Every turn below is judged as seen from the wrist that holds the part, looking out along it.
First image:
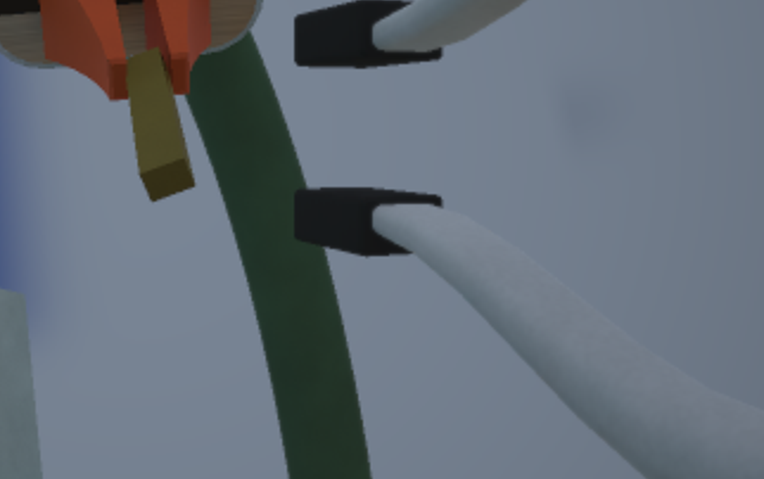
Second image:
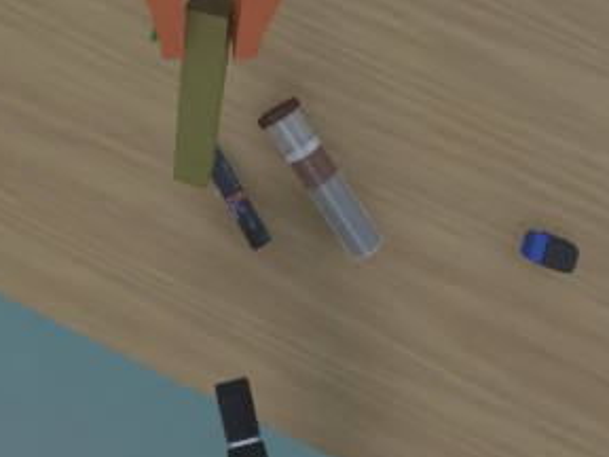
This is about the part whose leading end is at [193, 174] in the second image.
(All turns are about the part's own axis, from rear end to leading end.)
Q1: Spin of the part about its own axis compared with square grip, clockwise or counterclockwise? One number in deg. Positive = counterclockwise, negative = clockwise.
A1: -18

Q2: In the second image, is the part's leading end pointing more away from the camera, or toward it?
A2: away
